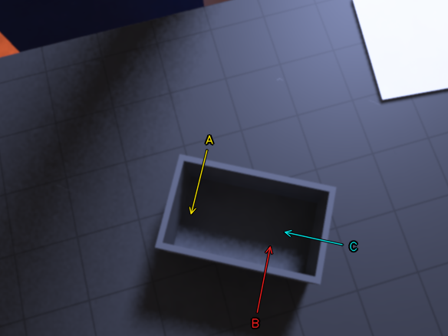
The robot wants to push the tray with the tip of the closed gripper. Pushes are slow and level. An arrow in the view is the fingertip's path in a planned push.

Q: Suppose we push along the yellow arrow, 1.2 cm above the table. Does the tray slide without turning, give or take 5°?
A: No.
